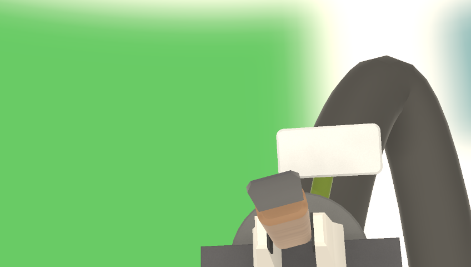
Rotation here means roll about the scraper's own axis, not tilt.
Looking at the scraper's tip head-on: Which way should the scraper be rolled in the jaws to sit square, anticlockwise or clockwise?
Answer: Clockwise
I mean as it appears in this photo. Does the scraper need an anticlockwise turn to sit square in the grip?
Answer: No
